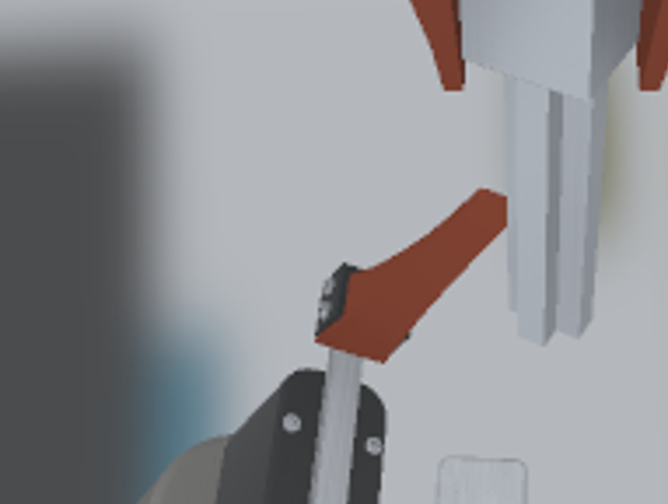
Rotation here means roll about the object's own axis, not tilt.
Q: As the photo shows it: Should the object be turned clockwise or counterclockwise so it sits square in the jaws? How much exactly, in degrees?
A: 29 degrees counterclockwise
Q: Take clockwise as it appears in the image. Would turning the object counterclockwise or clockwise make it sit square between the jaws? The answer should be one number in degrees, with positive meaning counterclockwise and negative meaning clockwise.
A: 29
